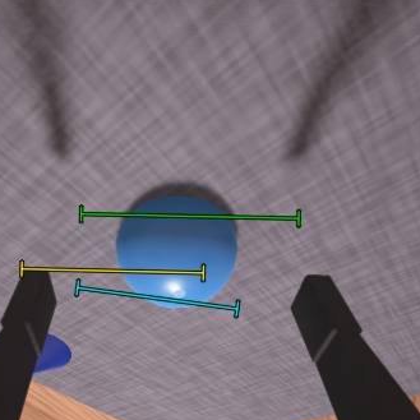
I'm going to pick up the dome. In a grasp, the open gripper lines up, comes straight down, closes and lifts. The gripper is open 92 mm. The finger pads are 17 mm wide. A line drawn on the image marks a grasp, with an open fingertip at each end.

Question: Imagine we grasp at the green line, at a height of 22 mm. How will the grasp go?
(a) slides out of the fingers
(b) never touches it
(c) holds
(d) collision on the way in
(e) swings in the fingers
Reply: b
